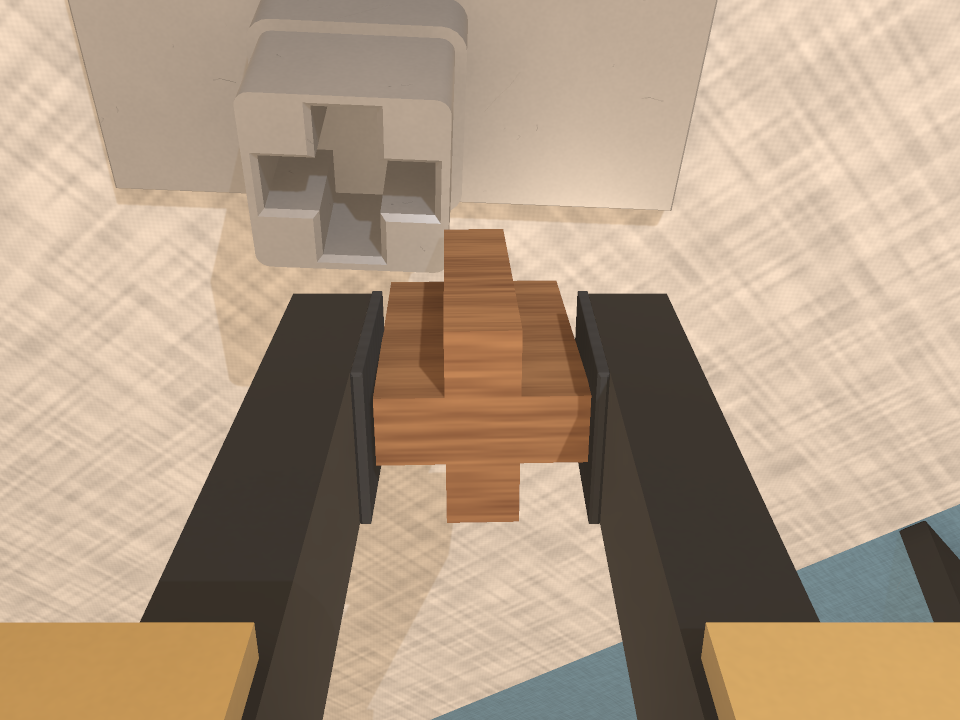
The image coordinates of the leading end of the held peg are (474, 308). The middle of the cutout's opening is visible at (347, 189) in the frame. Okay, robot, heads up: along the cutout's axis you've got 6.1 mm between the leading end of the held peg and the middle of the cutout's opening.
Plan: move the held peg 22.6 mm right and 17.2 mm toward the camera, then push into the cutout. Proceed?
Not yet. That move goes the wrong way. Swing the held peg's tail end 19.5° away from the camera, pivoting on its tip. Roll it 2.3° clockwise, as seen from its tail end. Move the held peg 22.6 mm left and 17.2 mm toward the camera. Then push it straight in.
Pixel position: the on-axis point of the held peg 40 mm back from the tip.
(481, 416)
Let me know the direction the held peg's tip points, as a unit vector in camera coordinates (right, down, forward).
[-0.03, -0.41, 0.91]
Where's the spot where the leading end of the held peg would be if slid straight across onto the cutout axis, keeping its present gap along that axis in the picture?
(343, 211)
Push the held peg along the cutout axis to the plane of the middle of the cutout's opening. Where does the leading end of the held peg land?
(474, 285)
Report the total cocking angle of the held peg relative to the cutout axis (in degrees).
19.5°
